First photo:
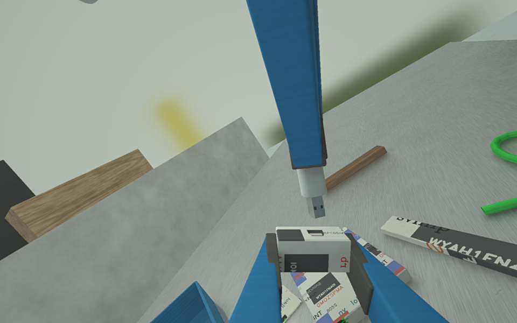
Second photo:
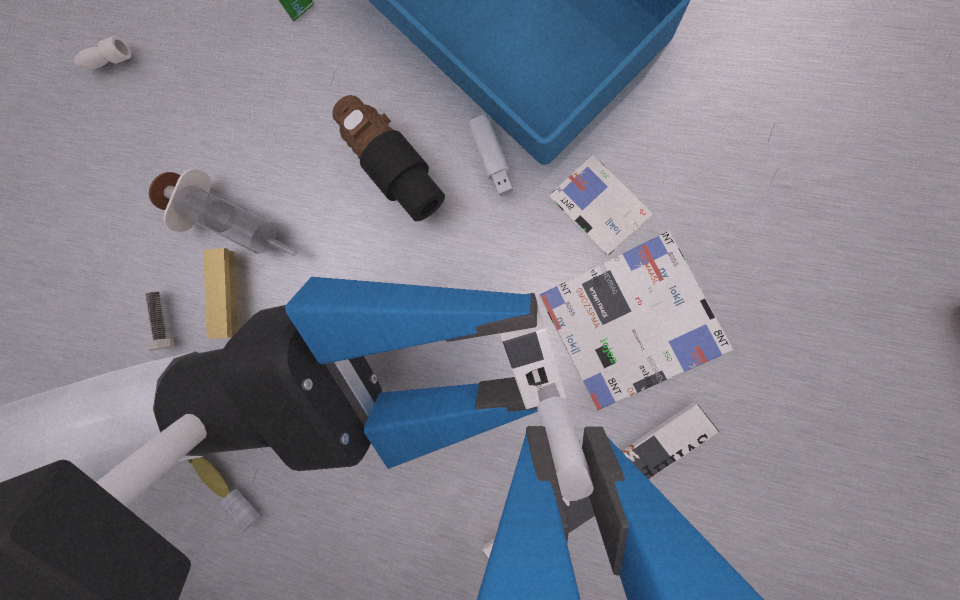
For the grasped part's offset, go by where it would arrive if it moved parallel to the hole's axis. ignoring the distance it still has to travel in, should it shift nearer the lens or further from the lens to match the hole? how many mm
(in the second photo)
nearer the lens, 2 mm

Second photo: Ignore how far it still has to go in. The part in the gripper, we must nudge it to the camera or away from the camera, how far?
To the camera, 2 mm.

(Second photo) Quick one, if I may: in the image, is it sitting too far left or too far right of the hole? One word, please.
right

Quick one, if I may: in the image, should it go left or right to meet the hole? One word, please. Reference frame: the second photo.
left

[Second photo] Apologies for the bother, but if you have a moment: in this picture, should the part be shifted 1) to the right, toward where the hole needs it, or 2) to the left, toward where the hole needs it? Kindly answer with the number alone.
2

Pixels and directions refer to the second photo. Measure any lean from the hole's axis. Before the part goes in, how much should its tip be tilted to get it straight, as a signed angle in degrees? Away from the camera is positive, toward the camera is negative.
-12.0°

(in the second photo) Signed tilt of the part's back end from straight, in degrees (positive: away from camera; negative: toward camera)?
-12.0°

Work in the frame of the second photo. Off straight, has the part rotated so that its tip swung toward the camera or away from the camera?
Away from the camera
